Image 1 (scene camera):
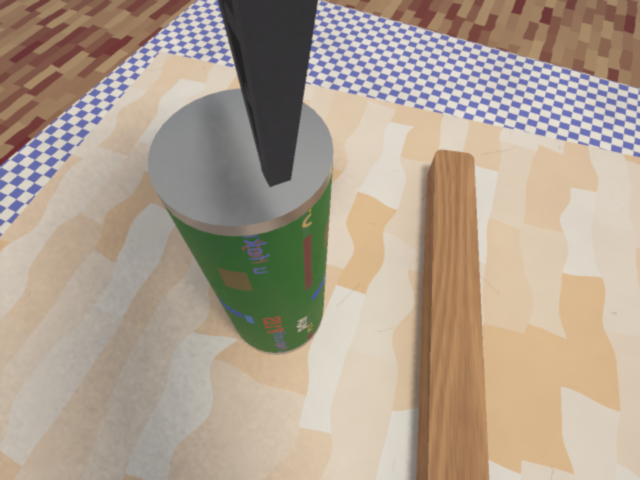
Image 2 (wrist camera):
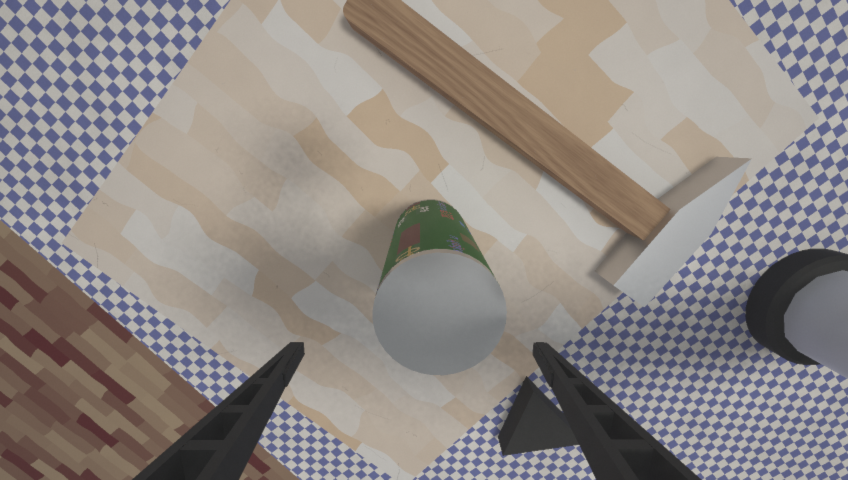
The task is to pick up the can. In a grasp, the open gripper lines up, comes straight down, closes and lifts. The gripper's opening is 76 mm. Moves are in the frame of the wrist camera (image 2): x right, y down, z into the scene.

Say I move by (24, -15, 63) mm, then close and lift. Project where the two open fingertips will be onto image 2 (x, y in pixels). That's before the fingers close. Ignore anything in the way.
(392, 280) and (542, 281)

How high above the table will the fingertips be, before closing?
93 mm

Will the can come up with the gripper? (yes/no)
no

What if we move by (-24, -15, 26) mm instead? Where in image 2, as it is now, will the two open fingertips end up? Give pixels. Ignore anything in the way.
(265, 292) and (455, 293)

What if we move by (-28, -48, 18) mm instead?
(247, 208) and (446, 209)

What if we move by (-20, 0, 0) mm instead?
(244, 348) and (473, 348)

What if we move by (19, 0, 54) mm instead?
(379, 314) and (538, 315)
